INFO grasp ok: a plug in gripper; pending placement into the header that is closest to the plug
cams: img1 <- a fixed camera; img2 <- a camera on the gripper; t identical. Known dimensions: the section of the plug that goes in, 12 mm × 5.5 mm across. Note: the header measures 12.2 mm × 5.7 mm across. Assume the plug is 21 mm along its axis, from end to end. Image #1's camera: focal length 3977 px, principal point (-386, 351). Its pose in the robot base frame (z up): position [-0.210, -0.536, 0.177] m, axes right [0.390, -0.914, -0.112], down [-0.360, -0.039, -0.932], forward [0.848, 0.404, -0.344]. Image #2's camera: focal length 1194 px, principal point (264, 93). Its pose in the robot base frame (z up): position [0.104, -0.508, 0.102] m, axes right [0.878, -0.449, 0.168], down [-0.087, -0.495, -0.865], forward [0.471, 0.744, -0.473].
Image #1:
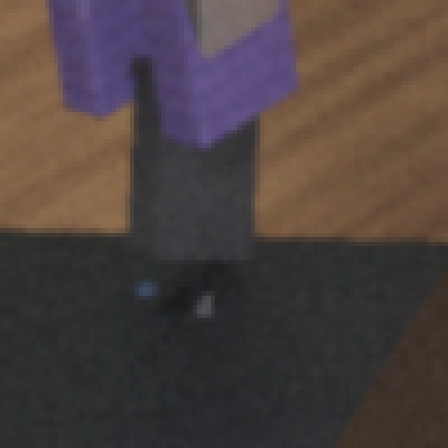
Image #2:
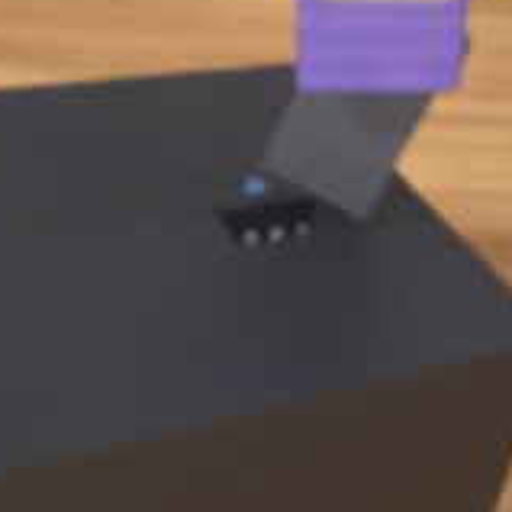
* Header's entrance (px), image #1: (199, 293)
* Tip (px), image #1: (189, 259)
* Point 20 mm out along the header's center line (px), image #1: (187, 106)
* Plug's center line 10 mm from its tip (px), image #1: (194, 162)
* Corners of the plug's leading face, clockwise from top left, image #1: (125, 257), (222, 257), (252, 261), (154, 261)
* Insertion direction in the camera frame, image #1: [0.11, 0.93, 0.34]
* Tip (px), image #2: (314, 185)
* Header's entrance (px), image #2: (280, 219)
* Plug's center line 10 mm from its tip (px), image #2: (358, 103)
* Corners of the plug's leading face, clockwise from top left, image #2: (267, 148), (368, 202), (363, 223), (257, 167)
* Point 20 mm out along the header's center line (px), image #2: (318, 42)
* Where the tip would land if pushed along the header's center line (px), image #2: (310, 200)
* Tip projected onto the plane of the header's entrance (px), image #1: (190, 276)

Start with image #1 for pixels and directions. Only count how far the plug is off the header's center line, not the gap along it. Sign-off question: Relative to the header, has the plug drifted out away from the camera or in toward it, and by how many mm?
Out away from the camera, 5.3 mm

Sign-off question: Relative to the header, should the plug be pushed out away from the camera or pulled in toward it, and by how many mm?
In toward the camera, 5.3 mm

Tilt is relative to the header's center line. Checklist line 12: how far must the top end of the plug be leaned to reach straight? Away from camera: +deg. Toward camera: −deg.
-15.5°

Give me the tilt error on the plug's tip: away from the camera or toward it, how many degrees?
Toward the camera, 15.5°

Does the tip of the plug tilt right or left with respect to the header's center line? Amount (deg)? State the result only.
6.5° left

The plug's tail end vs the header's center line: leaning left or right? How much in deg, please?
6.5° right

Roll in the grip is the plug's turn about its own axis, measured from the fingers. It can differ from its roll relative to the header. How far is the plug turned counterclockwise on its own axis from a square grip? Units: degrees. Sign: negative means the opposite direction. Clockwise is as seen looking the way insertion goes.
-15.6

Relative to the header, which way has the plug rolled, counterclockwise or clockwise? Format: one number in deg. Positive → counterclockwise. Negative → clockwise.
-41.0

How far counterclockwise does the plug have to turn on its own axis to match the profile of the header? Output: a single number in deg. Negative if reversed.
41.0

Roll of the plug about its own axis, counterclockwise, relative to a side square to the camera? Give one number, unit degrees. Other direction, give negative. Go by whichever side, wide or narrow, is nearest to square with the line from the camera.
33.8
